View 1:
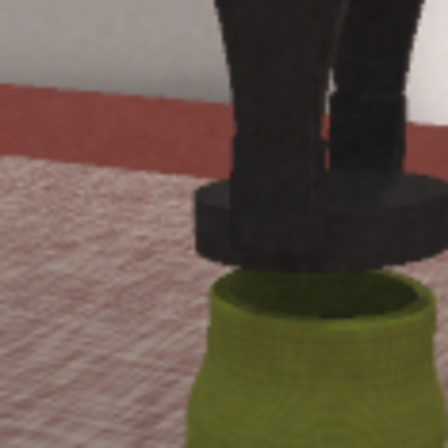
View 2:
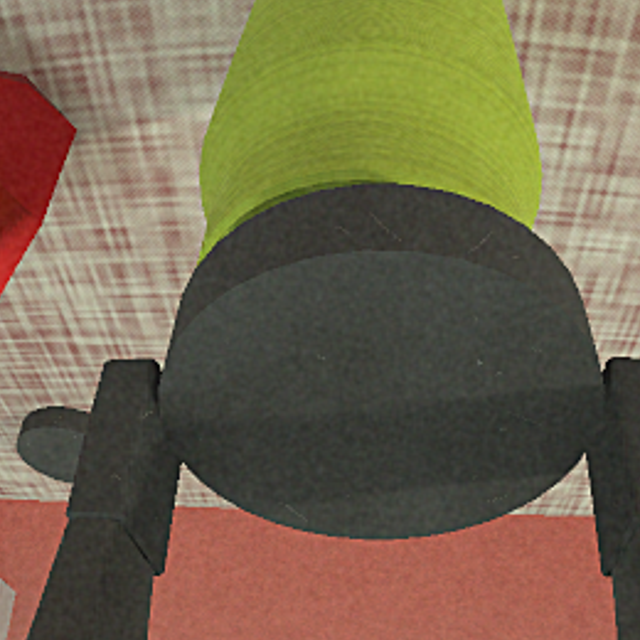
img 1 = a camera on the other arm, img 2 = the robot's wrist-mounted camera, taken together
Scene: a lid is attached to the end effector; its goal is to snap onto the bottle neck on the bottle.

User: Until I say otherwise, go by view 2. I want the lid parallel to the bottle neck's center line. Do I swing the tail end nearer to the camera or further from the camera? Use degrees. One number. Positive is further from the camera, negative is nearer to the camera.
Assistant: +5

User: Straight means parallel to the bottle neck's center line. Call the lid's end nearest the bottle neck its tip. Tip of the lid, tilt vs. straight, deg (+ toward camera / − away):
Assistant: -5°

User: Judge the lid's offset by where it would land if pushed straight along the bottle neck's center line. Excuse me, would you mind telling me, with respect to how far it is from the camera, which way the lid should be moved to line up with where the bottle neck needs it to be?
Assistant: Farther from the camera

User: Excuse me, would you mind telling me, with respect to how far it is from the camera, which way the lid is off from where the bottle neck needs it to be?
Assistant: Too near the camera

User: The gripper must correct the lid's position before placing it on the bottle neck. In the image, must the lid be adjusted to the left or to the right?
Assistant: To the left
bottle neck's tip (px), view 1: (323, 290)
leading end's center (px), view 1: (323, 244)
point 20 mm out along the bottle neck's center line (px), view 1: (327, 197)
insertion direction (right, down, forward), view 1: [-0.02, 0.97, 0.26]
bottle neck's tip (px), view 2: (364, 311)
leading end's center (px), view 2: (381, 356)
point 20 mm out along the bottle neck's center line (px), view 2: (359, 430)
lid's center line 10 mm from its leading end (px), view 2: (381, 415)
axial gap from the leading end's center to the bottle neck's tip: 9 mm
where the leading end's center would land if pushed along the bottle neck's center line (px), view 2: (382, 305)
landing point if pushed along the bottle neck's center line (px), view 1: (321, 286)
